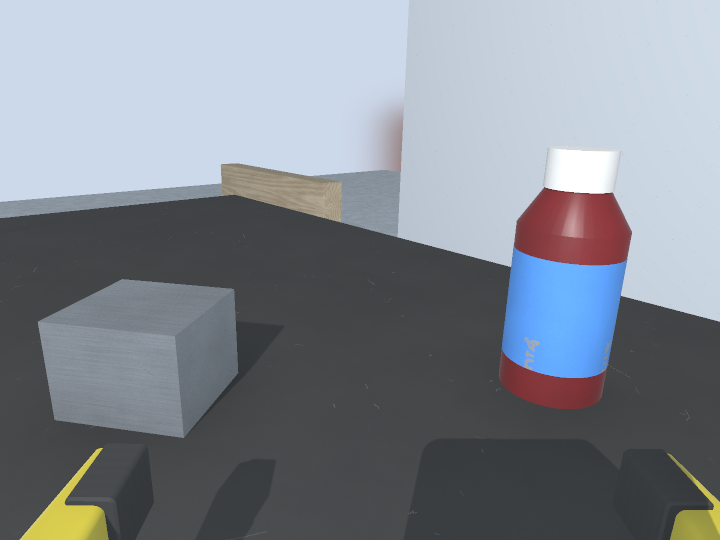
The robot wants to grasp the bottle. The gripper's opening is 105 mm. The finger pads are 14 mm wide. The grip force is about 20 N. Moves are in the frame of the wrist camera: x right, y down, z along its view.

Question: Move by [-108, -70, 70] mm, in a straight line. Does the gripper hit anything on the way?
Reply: No.

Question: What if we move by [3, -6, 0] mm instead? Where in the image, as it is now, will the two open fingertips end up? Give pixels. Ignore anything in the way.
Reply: [166, 447] and [630, 452]

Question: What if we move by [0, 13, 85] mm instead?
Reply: [239, 422] and [509, 425]

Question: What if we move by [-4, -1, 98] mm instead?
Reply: [237, 378] and [491, 381]
